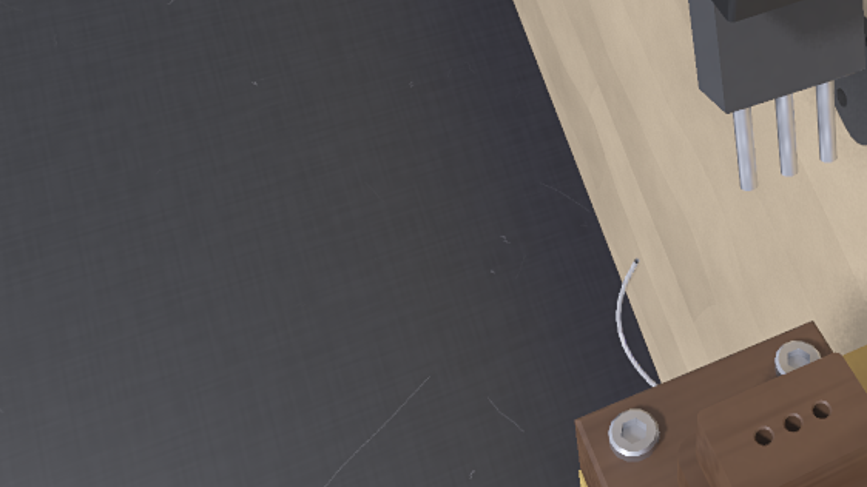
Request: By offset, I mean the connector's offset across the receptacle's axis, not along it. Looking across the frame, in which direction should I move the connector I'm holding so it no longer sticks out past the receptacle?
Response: To the right.
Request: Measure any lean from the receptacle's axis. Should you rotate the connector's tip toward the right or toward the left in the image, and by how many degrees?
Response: Toward the left, 10°
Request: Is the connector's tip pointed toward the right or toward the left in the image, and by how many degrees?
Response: Toward the right, 10°
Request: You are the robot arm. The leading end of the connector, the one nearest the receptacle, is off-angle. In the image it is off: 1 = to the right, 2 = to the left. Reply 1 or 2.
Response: 1
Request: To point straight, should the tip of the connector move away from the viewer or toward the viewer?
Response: away
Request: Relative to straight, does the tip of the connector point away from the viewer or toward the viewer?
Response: toward
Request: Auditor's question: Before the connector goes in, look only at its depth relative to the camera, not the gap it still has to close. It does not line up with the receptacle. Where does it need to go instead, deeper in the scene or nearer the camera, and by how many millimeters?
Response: Deeper in the scene, 1.8 mm
